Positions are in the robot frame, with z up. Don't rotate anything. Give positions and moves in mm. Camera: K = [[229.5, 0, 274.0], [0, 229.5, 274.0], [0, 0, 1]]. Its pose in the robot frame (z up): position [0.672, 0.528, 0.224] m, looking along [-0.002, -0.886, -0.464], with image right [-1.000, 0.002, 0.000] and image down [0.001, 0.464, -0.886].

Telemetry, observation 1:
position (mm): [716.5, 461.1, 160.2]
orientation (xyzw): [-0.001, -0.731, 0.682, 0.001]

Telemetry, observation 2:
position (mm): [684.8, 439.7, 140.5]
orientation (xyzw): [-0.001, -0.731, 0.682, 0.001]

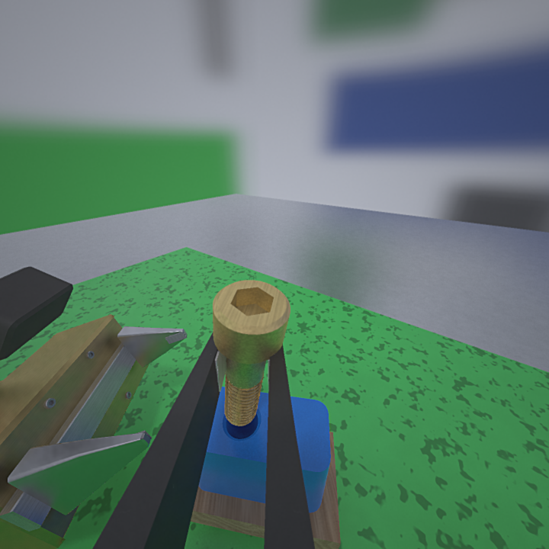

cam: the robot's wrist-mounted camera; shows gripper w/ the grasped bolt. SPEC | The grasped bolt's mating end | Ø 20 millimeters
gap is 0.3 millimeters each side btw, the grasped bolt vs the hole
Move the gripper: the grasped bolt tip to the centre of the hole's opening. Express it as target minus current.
[0.0, 0.0, -10.9]
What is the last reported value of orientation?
[-0.001, -0.731, 0.682, 0.001]
